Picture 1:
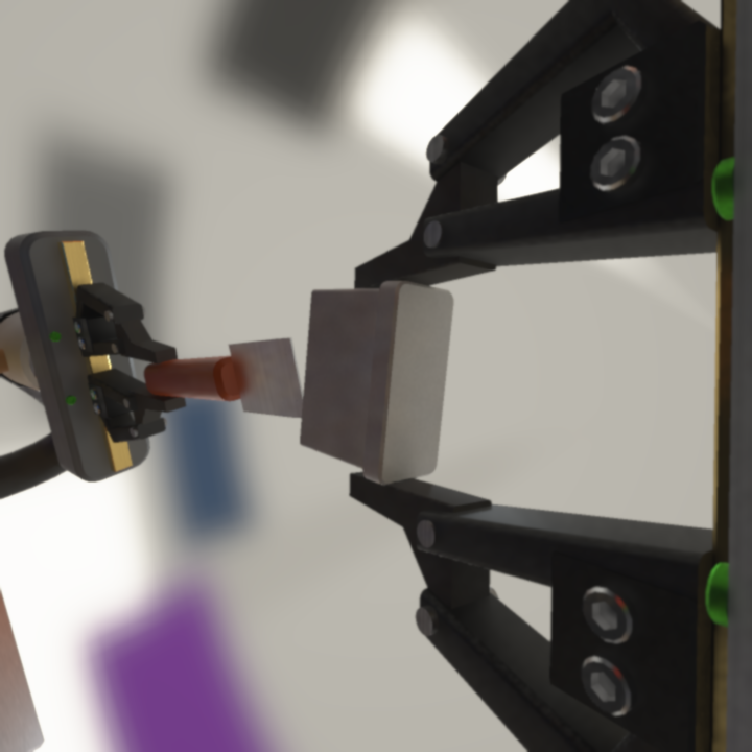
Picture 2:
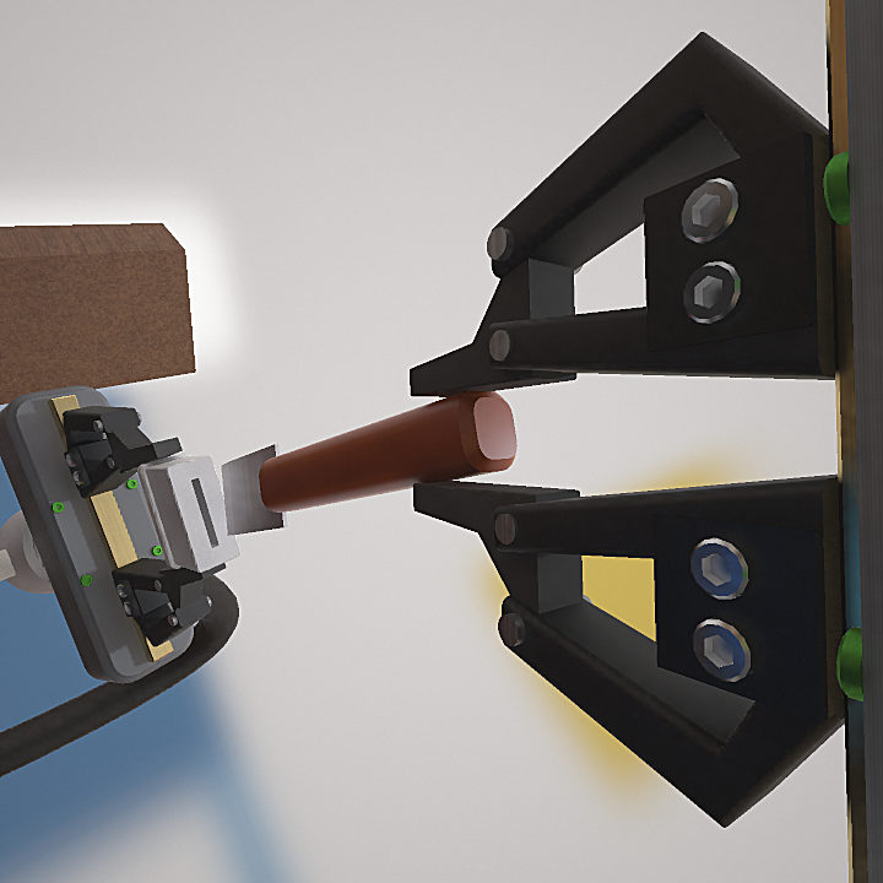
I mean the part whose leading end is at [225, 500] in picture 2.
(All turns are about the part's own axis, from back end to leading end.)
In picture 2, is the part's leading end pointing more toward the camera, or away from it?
Away
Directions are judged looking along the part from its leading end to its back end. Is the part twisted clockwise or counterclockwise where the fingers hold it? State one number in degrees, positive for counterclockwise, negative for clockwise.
0.2
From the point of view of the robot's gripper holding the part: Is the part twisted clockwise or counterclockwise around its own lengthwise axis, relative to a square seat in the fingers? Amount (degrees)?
0.2° clockwise
